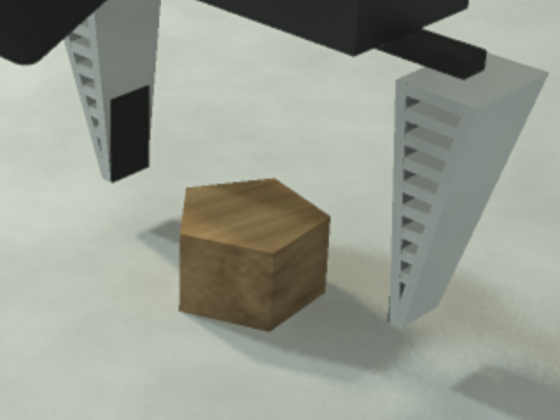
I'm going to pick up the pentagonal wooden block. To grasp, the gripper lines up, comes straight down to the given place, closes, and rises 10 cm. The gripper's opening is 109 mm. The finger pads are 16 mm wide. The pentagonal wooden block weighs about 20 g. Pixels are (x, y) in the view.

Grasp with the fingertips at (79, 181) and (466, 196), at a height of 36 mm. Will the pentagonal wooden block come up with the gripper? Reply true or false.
false
